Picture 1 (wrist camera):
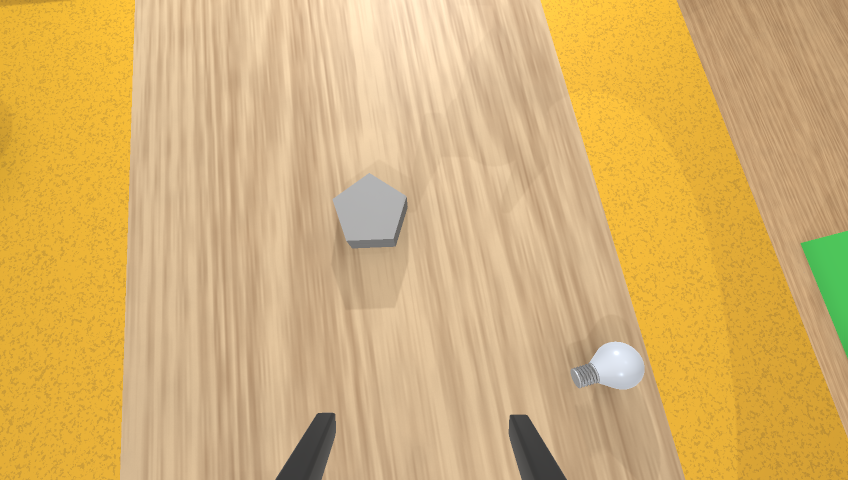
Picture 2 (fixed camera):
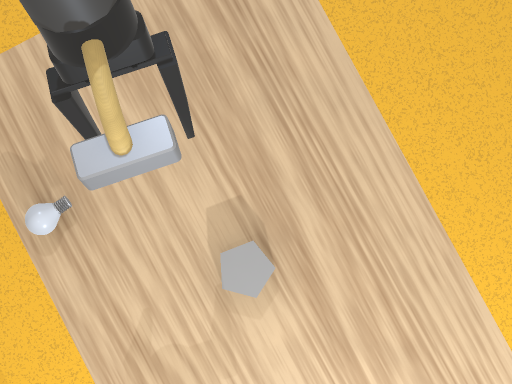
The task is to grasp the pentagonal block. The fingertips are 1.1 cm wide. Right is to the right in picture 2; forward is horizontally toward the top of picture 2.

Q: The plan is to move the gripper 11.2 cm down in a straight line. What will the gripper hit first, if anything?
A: Nothing
